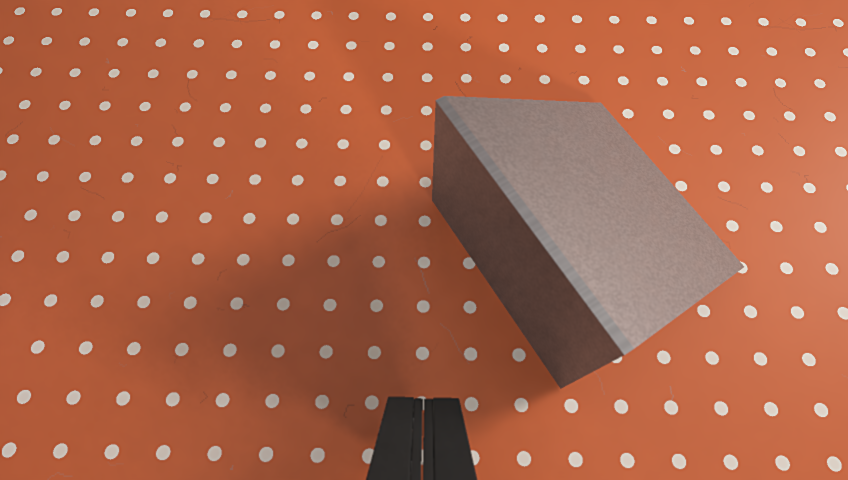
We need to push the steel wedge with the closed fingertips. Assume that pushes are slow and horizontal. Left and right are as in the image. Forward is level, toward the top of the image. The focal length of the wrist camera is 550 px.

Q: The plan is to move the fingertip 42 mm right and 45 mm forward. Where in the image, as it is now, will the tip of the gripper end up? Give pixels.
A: (608, 239)

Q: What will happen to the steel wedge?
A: It slides, and turns counterclockwise by about 45° (seen from above).
